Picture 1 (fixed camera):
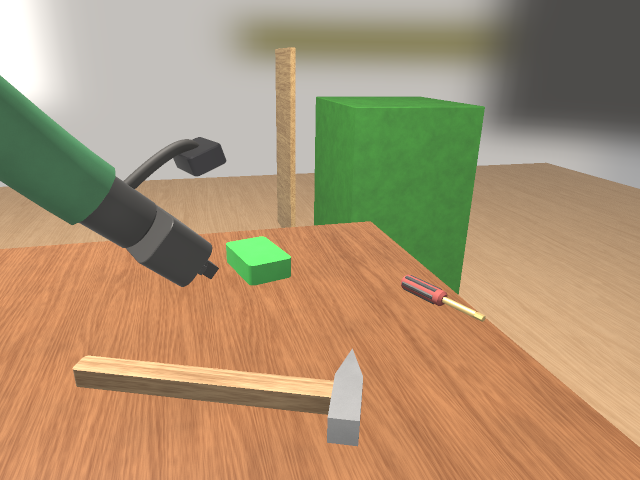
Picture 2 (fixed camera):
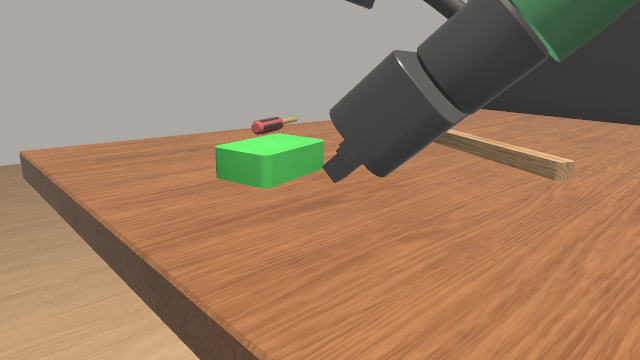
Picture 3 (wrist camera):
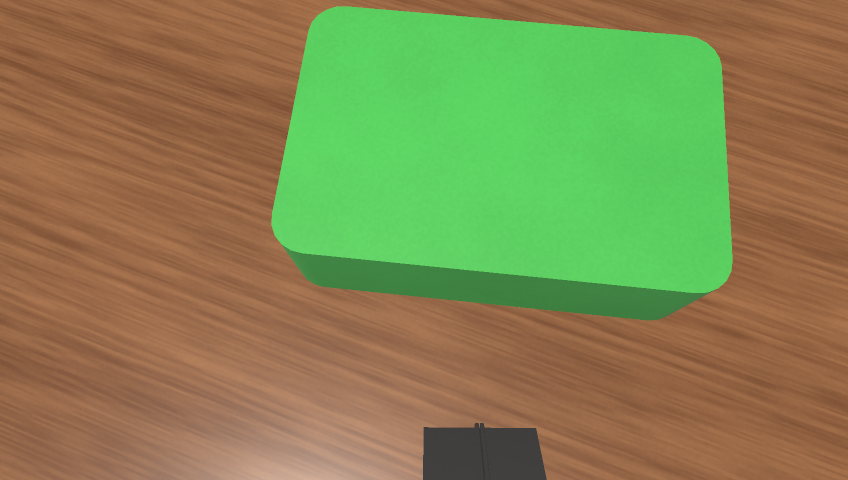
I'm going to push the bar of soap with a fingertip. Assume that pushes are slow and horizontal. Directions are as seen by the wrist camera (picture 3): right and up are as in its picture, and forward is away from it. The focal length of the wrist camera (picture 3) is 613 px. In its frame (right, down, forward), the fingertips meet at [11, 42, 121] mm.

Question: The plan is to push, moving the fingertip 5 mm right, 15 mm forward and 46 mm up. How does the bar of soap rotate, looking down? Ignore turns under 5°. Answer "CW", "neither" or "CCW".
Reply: neither

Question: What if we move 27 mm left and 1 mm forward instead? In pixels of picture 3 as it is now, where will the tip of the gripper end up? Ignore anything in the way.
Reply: [342, 453]
